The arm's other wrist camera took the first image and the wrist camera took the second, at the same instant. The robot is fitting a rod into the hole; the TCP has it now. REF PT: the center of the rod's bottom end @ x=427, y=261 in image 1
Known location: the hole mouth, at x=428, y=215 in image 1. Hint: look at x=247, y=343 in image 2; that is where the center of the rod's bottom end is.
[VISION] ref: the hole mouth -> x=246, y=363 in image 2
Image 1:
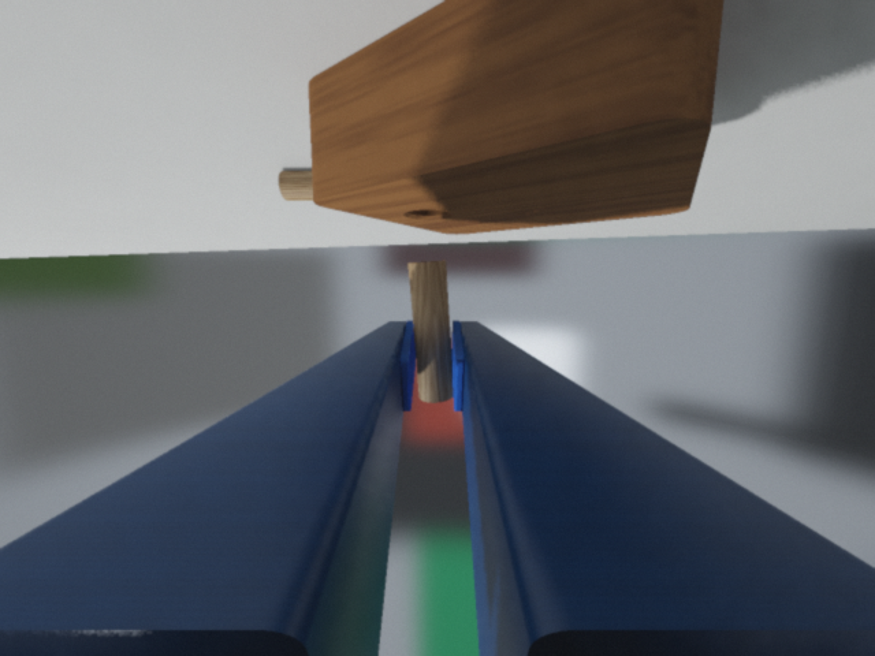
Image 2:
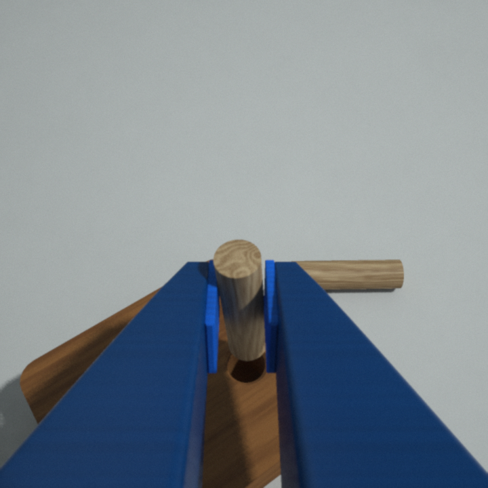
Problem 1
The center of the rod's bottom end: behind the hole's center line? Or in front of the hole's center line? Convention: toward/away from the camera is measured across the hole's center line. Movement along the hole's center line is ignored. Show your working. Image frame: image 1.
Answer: Image 1: leading end at x=427, y=261, hole at x=428, y=215
Image 2: leading end at x=247, y=343, hole at x=246, y=363
Let g be the gap along the axis, d the offset away from image 1's camera, and s the offset to the right in image 1
s ≈ -0.3 mm
In image 1 it looks 11.6 mm out along the axis: 0.98 g + 0.19 d = 11.6
In image 2 it looks 5.1 mm out along the axis: 0.36 g + 0.93 d + 0.01 s = 5.1
Solving: g = 11.6 mm, d = 1.0 mm
Answer: Behind

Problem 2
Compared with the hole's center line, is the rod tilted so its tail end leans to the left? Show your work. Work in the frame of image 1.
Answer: Leading end at x=427, y=261
30 mm back along its center line: x=434, y=370
If it were straight, that would be at x=427, y=373
The difference has a component of 7.5 px to the right
At about 3.63 px/mm, that's 7.5 / 3.63 = 2.1 mm
Its tail end leans asin(2.1 / 30) = 4° that way, so its leading end points to the left
Answer: No

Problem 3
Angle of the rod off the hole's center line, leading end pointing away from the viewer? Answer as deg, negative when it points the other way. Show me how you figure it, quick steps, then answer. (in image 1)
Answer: Leading end at x=427, y=261
30 mm back along its center line: x=434, y=370
If it were straight, that would be at x=427, y=373
The difference has a component of 2.2 px away from the viewer
At about 0.97 px/mm, that's 2.2 / 0.97 = 2.3 mm
Its tail end leans asin(2.3 / 30) = 4° that way, so its leading end points toward the viewer
Answer: -4

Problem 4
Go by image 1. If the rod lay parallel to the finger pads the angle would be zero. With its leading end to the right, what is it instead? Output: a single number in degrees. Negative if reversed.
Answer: -4
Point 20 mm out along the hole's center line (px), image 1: x=428, y=294
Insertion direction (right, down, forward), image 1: [0.00, -0.99, -0.13]
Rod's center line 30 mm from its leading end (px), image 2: x=239, y=278
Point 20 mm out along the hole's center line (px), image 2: x=246, y=332
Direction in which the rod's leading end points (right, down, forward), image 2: [0.07, 0.62, 0.78]
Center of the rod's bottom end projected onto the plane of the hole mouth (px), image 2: x=247, y=360
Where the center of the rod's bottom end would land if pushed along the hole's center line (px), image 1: x=426, y=215

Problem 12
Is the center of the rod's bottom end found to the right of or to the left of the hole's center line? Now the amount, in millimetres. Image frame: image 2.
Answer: Right, 0.3 mm

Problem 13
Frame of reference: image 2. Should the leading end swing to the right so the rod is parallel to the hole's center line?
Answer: No

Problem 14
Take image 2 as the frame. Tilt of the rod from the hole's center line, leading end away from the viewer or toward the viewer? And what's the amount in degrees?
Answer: Toward, 4°

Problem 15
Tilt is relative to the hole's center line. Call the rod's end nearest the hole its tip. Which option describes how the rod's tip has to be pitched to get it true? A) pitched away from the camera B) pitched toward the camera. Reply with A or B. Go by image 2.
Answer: A
